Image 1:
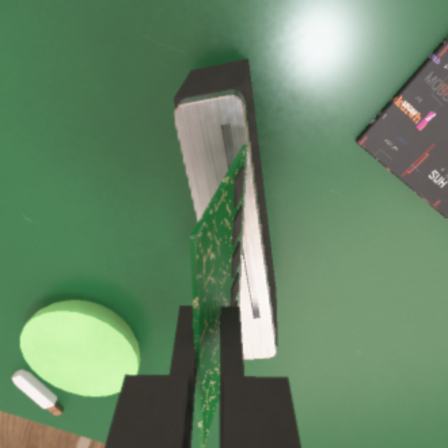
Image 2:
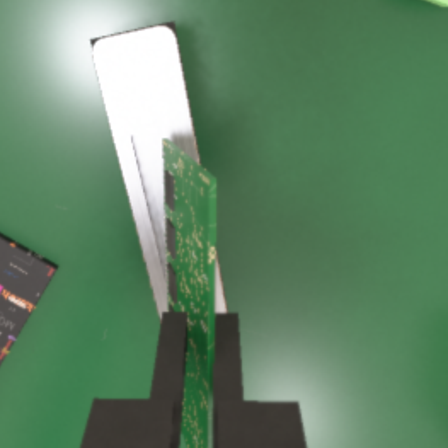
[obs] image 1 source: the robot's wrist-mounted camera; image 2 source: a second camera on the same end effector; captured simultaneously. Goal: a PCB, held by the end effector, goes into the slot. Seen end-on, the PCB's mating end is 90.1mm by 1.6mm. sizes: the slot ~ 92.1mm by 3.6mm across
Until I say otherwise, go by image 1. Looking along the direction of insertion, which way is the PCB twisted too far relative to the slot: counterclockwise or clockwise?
clockwise
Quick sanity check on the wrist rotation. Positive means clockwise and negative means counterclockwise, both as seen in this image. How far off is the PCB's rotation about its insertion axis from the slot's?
11°
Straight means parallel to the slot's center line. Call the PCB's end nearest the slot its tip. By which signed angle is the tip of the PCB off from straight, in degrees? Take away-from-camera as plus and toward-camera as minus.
-2°
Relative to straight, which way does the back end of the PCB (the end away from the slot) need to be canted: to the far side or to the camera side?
Camera side
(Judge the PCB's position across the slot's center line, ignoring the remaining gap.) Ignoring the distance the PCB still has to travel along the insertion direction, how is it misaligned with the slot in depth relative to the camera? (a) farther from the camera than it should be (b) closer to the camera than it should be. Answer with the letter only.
a
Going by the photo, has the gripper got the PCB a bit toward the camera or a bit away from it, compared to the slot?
A bit away from the camera, 1 mm.
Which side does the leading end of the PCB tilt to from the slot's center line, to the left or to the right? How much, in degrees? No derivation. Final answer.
9° right
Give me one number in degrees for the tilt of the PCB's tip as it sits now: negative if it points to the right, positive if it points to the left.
-9°
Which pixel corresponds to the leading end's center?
[240, 257]
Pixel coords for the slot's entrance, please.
[243, 236]
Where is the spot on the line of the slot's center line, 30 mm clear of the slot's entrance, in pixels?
[240, 275]
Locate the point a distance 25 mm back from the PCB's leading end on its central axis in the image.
[226, 293]
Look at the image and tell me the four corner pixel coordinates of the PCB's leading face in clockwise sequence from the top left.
[242, 150], [247, 151], [238, 334], [235, 334]
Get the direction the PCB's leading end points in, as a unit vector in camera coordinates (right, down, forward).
[0.25, -0.66, 0.71]
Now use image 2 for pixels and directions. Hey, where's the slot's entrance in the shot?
[166, 266]
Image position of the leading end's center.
[168, 279]
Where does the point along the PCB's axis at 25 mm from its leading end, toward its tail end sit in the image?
[182, 309]
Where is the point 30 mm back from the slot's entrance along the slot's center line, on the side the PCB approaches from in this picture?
[166, 301]
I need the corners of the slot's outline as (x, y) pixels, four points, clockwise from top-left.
[130, 136], [141, 134], [195, 370], [187, 372]
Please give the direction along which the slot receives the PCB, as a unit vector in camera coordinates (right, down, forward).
[-0.06, -0.49, 0.87]
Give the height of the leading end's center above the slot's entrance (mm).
15
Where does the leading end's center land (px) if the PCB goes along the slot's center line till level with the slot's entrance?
[168, 263]
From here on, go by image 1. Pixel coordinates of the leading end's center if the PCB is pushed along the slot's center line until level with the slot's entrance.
[241, 238]
